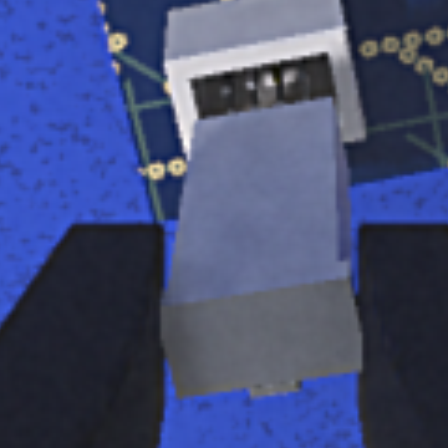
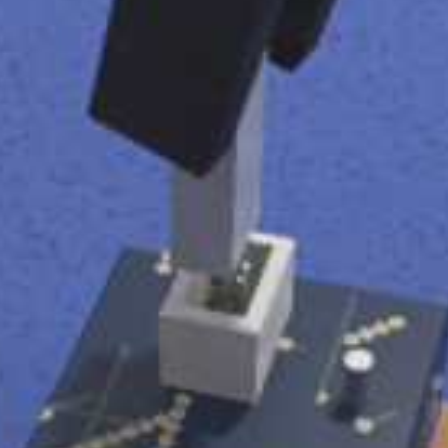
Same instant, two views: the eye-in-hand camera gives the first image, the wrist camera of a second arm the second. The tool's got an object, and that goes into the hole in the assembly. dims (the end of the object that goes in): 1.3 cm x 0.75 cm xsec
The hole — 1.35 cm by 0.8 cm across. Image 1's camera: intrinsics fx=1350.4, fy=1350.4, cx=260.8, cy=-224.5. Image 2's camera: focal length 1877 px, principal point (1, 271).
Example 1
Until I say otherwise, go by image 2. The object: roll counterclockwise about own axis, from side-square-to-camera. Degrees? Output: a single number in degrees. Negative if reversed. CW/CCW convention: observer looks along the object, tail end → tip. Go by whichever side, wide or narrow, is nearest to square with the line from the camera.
-14
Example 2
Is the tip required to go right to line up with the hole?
Yes
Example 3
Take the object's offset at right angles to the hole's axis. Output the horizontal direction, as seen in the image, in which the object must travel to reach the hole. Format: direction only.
right
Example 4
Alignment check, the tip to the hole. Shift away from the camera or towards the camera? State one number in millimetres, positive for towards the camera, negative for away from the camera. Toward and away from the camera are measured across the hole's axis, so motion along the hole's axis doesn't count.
+0.5
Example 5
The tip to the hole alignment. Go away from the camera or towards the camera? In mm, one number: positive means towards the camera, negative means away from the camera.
+0.5
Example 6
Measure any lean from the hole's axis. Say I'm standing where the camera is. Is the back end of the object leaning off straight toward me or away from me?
Away
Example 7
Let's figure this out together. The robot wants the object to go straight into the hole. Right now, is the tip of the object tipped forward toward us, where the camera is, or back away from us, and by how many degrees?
Forward toward us, 4 degrees.
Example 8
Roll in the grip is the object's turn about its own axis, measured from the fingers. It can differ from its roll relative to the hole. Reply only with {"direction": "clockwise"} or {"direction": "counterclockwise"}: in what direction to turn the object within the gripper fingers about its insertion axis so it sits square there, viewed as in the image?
{"direction": "clockwise"}
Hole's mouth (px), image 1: (266, 102)
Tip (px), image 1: (271, 143)
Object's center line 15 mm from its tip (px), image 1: (266, 239)
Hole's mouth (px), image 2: (228, 274)
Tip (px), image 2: (214, 243)
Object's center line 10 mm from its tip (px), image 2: (216, 174)
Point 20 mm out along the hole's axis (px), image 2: (230, 143)
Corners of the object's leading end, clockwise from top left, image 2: (199, 206), (259, 217), (231, 281), (169, 269)
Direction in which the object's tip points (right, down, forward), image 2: [0.05, 0.78, 0.62]
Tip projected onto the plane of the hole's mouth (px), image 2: (214, 271)
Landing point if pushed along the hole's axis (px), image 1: (269, 118)
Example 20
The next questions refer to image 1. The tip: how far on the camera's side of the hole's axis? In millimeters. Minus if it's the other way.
-1.7
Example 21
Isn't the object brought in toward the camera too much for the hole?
No
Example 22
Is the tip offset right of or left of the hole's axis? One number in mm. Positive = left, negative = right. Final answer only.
-0.2
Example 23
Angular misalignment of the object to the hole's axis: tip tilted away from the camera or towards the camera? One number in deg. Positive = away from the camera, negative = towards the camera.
-1
